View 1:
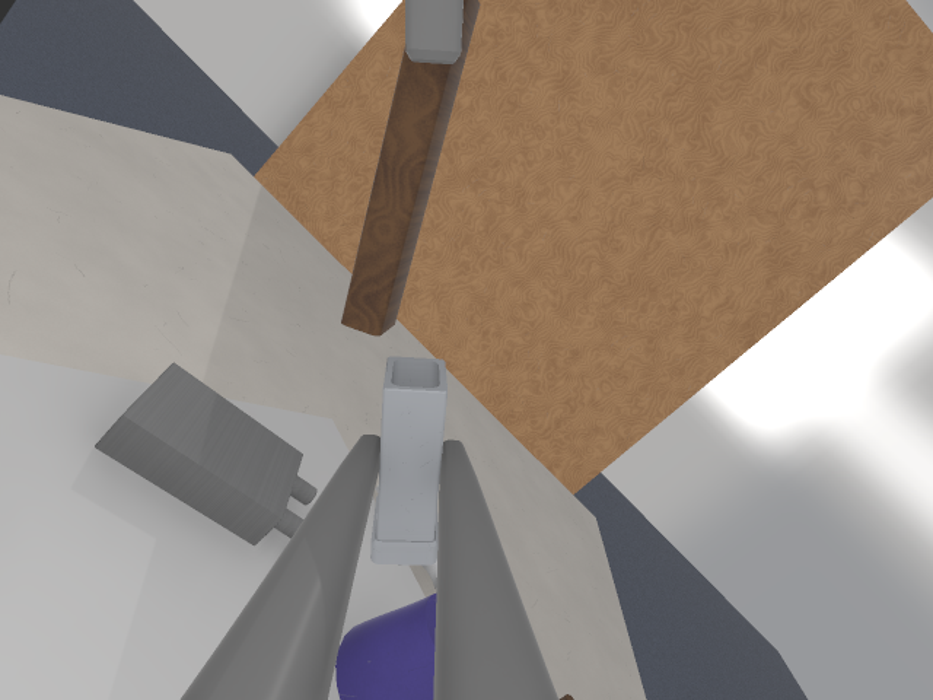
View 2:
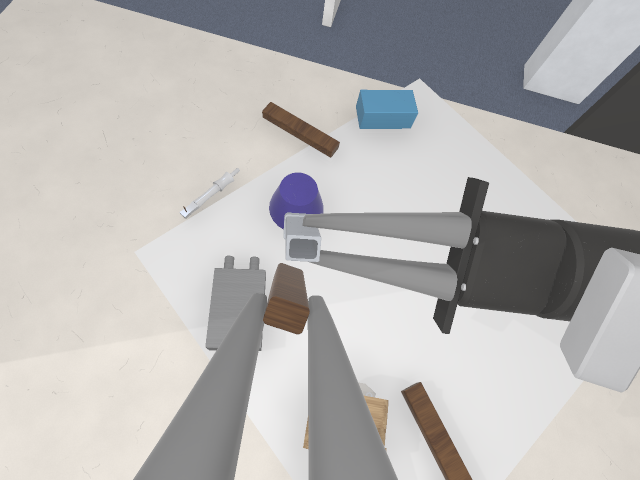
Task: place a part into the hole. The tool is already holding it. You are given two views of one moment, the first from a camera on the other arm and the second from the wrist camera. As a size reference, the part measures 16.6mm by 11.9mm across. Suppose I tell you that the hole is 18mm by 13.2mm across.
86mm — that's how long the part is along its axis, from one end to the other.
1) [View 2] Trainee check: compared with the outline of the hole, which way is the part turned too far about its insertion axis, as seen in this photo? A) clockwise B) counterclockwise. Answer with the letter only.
A
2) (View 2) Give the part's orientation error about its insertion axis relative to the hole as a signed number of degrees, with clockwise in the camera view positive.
16°
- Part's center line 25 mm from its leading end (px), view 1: (389, 239)
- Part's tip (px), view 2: (288, 275)
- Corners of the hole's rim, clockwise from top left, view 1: (394, 358), (438, 361), (440, 388), (390, 385)
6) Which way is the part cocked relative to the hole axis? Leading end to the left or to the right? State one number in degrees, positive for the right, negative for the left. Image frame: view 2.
0
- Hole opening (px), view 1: (416, 372)
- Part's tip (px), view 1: (368, 323)
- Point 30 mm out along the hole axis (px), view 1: (423, 269)
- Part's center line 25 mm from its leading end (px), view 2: (288, 283)
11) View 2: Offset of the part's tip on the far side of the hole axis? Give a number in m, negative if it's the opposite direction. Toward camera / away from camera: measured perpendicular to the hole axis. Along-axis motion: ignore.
0.0128
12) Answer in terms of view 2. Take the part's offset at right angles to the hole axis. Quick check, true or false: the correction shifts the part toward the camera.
True
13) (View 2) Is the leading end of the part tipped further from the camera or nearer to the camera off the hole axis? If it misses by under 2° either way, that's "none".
Further
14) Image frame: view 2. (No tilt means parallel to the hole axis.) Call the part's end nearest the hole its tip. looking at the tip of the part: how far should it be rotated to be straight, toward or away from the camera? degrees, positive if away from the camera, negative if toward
-11°
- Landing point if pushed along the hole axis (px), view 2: (288, 269)
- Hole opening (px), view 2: (303, 248)
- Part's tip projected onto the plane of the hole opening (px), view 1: (367, 357)
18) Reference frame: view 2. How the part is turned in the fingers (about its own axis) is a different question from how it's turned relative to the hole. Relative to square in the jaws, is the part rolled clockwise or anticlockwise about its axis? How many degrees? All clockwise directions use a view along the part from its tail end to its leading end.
17° clockwise
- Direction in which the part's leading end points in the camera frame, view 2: [-0.07, -0.09, 0.99]
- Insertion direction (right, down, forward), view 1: [-0.10, 0.92, 0.38]
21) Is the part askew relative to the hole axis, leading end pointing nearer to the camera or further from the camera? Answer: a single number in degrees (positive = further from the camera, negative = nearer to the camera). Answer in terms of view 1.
-2
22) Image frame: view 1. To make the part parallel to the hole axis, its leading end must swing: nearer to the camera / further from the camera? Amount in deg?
2° further
